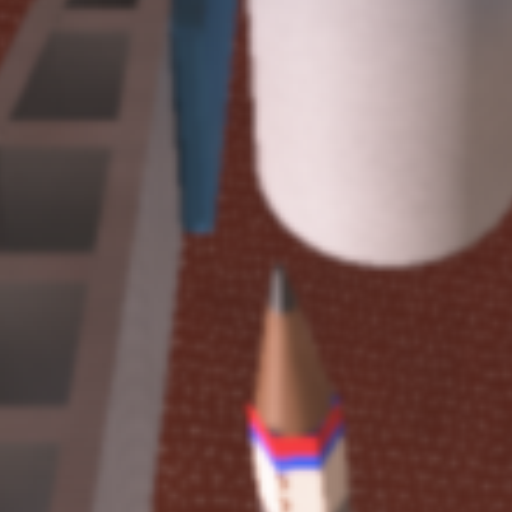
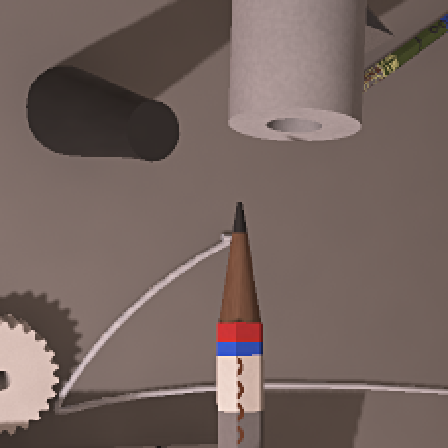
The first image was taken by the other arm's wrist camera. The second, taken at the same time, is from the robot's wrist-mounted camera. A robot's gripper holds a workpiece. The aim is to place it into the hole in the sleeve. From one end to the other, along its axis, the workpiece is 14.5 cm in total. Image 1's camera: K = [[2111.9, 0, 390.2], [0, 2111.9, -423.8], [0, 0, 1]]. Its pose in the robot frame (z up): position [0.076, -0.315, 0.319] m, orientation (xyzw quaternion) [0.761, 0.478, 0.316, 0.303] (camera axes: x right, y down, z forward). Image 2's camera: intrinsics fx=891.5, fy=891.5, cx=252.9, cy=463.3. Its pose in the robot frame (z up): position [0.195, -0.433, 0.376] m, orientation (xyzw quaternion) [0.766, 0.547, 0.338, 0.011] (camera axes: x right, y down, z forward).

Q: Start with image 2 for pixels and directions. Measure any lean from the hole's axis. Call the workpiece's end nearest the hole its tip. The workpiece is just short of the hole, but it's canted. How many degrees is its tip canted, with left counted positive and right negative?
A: +2°
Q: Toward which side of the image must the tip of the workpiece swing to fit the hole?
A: Right
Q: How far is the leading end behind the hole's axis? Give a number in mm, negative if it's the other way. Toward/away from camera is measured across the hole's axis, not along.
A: -4.2
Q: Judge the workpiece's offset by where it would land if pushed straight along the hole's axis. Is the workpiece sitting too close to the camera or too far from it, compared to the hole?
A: Too close
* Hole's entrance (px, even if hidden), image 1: (390, 153)
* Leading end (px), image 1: (278, 267)
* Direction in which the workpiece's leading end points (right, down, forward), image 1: [-0.04, -0.82, -0.57]
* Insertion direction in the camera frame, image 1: [0.00, -0.82, -0.58]
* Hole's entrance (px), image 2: (294, 125)
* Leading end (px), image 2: (239, 202)
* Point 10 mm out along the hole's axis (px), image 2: (291, 191)
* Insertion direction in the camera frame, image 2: [0.04, -0.99, -0.12]
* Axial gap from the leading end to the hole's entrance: 12.7 mm
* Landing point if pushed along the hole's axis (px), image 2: (242, 116)
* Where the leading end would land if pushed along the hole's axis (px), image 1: (273, 164)
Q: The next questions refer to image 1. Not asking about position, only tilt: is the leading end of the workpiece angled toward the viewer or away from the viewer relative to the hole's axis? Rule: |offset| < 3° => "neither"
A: neither
